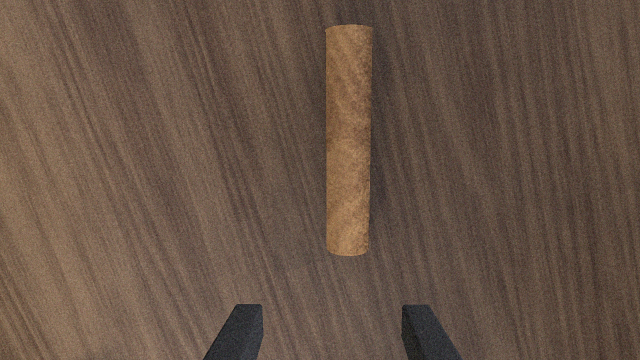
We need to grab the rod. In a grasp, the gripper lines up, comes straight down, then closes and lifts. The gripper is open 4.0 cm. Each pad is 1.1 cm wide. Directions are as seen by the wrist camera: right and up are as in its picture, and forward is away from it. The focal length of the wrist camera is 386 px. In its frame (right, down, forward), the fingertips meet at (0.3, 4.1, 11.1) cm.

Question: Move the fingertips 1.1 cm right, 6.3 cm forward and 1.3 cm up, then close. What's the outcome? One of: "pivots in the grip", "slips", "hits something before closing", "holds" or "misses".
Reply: holds

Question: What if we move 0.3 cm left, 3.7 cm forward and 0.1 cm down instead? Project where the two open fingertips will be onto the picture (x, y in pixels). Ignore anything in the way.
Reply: (269, 289) and (373, 289)

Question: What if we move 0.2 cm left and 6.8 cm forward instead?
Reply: (280, 268) and (367, 268)

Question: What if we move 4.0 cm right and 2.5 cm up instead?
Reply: (401, 236) and (541, 236)

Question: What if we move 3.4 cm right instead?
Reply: (381, 321) and (521, 322)
